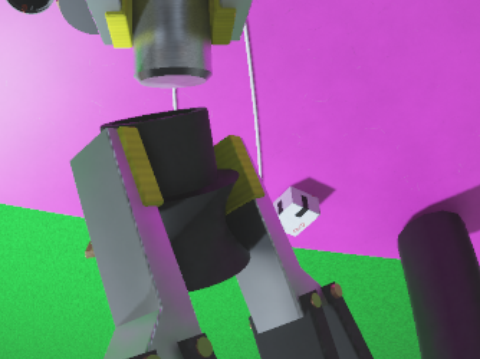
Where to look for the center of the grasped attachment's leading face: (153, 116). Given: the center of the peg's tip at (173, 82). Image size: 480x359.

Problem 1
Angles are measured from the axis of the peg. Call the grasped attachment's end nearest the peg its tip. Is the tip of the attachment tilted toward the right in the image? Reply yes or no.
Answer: no
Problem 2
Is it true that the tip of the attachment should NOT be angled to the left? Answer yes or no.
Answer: yes
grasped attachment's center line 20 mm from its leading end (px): (165, 185)
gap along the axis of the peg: 12.0 mm
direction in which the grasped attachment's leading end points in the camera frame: [-0.17, -0.98, -0.13]
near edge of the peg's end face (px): (173, 75)
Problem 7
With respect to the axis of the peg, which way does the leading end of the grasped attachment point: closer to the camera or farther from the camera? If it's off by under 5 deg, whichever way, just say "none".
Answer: closer
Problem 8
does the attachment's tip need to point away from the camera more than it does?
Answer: yes
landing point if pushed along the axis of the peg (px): (152, 74)
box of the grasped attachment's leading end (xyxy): [99, 106, 207, 126]
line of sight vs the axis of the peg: 79 deg
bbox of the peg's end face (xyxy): [140, 75, 206, 88]
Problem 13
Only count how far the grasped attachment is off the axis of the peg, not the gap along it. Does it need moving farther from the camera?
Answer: Yes.
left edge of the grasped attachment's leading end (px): (99, 125)
